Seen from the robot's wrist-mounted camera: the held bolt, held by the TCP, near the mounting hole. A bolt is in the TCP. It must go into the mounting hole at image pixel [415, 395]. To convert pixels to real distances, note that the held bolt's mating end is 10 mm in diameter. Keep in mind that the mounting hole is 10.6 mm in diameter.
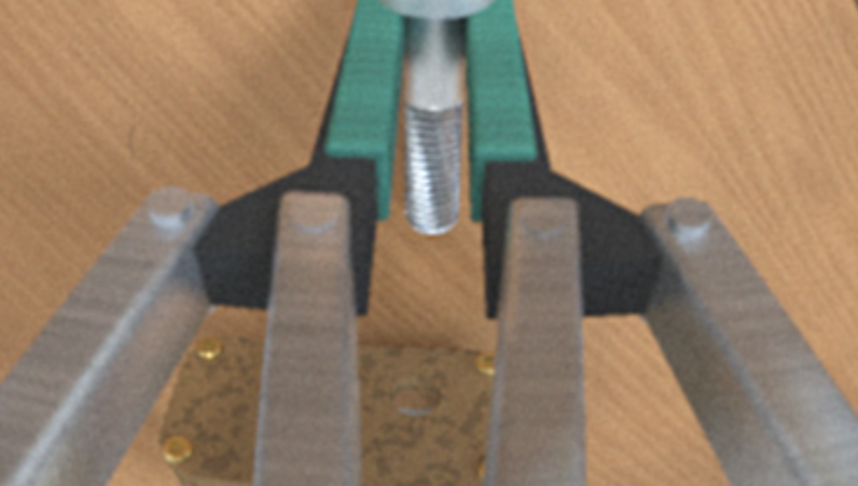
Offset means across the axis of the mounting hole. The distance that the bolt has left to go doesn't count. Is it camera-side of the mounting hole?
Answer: No.

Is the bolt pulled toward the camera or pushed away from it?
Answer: pushed

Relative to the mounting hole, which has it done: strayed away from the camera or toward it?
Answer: away

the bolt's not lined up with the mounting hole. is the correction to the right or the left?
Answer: to the left
